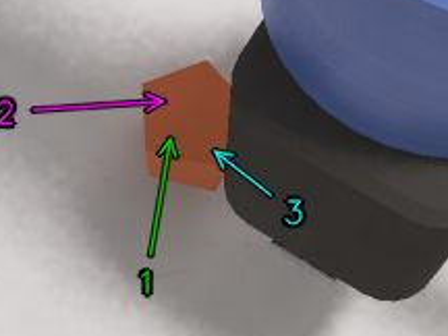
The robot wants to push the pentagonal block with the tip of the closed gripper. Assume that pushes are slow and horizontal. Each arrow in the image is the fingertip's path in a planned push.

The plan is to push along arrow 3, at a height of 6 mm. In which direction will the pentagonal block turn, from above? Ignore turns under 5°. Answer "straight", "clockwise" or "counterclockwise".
straight

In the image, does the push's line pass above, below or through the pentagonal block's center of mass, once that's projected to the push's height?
Through it

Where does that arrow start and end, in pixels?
From (270, 195) to (215, 151)
